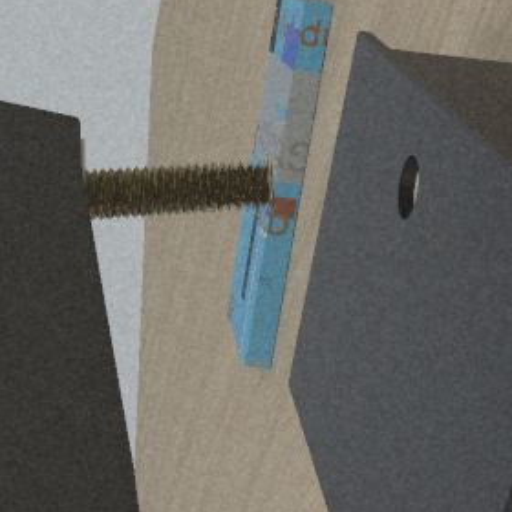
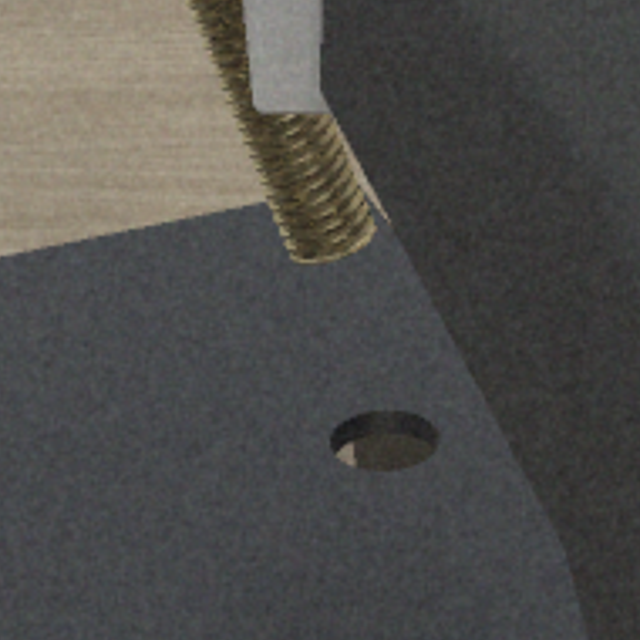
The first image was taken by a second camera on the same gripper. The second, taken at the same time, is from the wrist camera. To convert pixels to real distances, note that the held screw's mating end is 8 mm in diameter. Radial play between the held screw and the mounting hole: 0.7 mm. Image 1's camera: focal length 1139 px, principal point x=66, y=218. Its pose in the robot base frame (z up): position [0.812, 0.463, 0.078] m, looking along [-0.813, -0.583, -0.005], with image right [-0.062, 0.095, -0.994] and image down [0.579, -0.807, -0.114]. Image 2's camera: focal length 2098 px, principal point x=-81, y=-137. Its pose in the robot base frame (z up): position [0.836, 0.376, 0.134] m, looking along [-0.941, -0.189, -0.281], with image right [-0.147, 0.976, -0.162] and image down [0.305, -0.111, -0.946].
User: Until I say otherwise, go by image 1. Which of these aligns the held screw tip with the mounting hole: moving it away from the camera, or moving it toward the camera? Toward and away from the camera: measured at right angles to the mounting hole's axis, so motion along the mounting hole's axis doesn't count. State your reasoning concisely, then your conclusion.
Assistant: Image 1: tip at x=273, y=184, mounting hole at x=408, y=187
Image 2: tip at x=333, y=243, mounting hole at x=384, y=439
Let g be the gap along the axis, d the offset away from image 1's camera, and s the offset downward in image 1
s ≈ 1.8 mm
In image 1 it looks 18.8 mm out along the axis: 0.96 g + 0.29 d = 18.8
In image 2 it looks -2.4 mm across the axis (right is positive): -0.53 d - 0.85 s = -2.4
Solving: g = 19.1 mm, d = 1.6 mm
Answer: Toward
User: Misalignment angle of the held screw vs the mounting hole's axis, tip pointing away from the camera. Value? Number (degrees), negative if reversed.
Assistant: -11
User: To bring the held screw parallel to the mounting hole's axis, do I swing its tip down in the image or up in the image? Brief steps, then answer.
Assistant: Tip at x=273, y=184
20 mm back along its center line: x=137, y=192
If it were straight, that would be at x=137, y=168
The difference has a component of 23.8 px down in the image
At about 6.77 px/mm, that's 23.8 / 6.77 = 3.5 mm
Its back end leans asin(3.5 / 20) = 10° that way, so its tip points up in the image
Answer: Down
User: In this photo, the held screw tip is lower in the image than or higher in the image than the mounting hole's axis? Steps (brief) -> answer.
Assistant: Tip at x=273, y=184, mounting hole at x=408, y=187
Gap along the axis ≈ 19.1 mm
Pushed straight in, it lands at x=403, y=199
Its miss has a component of 12.1 px down in the image
Scale that way ≈ 6.88 px/mm
Offset = 12.1 / 6.88 = 1.8 mm
Answer: Lower
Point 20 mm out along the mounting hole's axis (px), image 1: x=270, y=171
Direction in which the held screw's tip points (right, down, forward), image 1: [0.98, -0.05, -0.19]
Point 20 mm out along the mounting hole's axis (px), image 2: x=361, y=234
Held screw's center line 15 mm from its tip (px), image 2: x=270, y=87
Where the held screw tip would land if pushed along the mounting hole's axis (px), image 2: x=356, y=438
